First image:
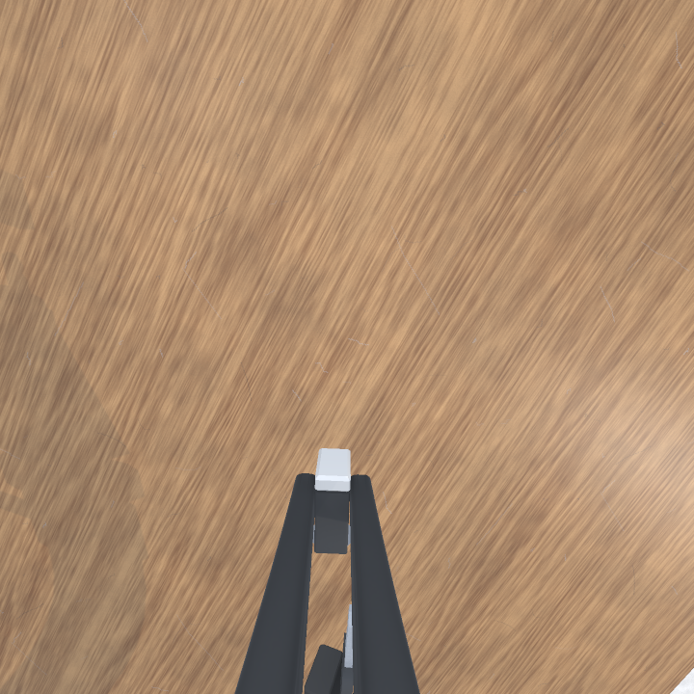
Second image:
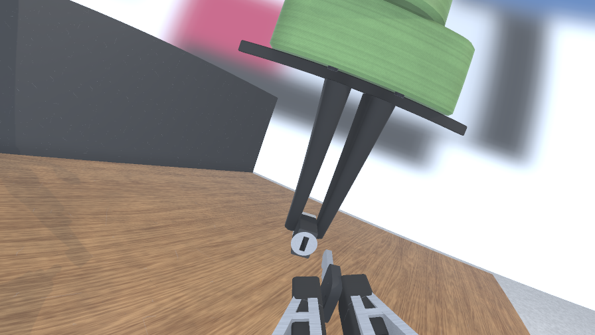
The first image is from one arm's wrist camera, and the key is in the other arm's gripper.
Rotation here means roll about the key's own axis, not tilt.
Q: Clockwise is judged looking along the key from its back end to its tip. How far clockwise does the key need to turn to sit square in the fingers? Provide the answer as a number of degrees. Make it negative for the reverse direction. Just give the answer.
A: -16
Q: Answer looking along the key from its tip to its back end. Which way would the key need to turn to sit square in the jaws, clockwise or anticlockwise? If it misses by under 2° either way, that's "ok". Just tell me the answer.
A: clockwise
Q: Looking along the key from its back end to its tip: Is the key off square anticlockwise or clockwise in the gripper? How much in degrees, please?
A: 16° clockwise
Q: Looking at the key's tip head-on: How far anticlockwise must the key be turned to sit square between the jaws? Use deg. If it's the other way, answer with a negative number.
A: -16
